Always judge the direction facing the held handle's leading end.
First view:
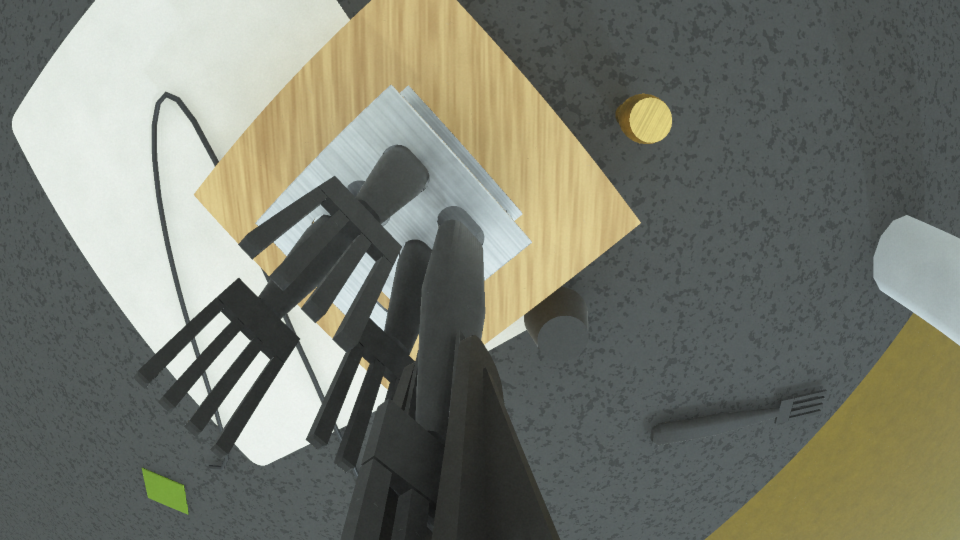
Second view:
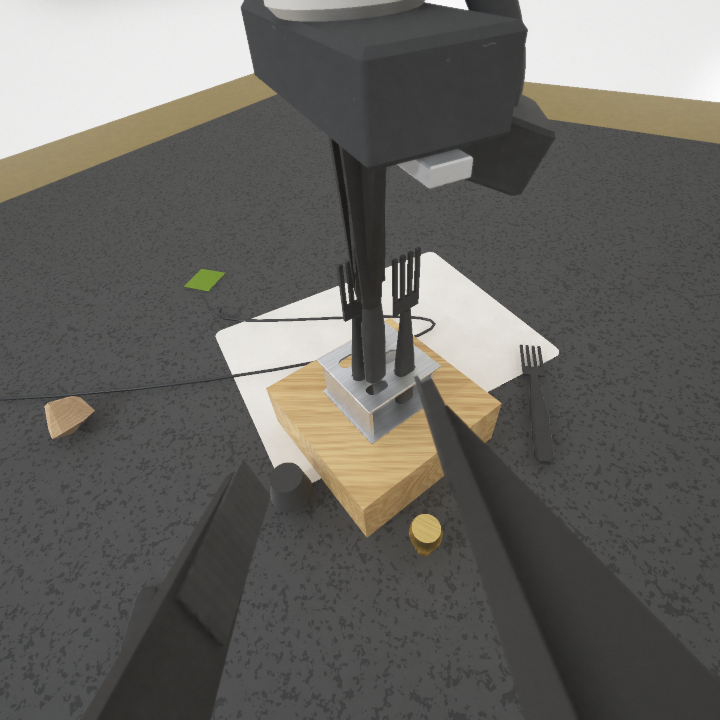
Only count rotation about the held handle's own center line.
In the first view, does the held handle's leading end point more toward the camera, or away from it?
away
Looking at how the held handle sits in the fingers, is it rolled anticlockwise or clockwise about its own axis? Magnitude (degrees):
clockwise, 13°
